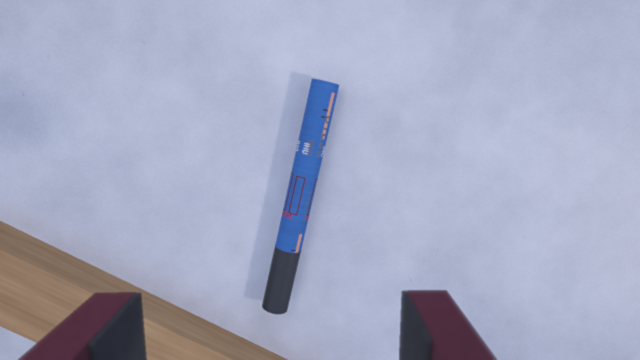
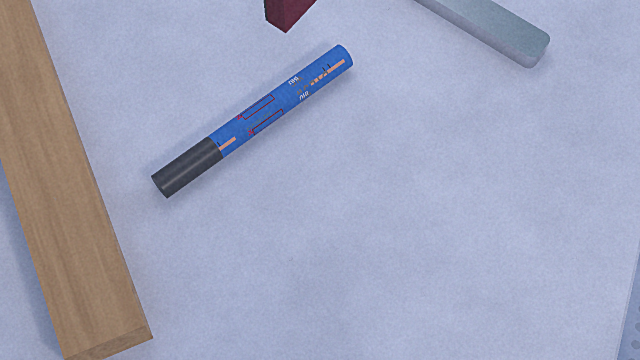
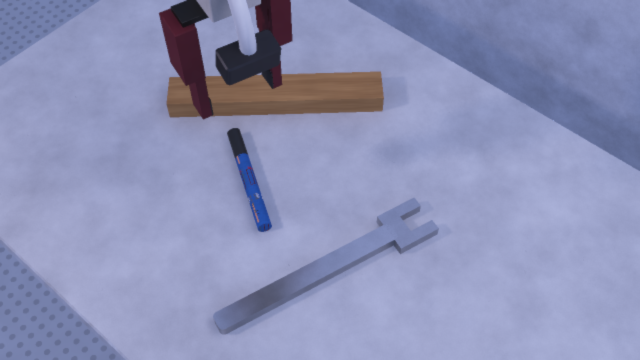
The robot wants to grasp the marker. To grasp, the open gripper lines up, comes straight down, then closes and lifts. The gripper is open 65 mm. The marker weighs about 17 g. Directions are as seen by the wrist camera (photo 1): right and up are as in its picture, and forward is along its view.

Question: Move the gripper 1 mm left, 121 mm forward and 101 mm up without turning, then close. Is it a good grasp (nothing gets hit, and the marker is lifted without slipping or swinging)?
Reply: No.
